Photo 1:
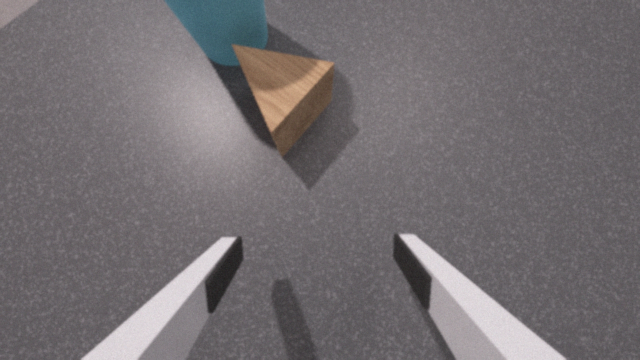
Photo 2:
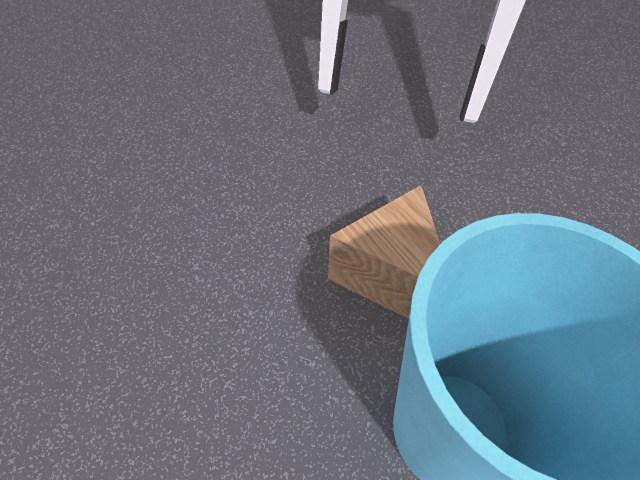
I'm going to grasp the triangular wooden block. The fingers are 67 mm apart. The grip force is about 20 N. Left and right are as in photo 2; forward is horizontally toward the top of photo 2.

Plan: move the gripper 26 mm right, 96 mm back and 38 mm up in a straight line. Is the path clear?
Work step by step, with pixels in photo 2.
Path of the gripper's tip: (396, 105) to (514, 203)
Height above the table: 34 mm to 73 mm
Nothing is in the way.
Answer: Yes
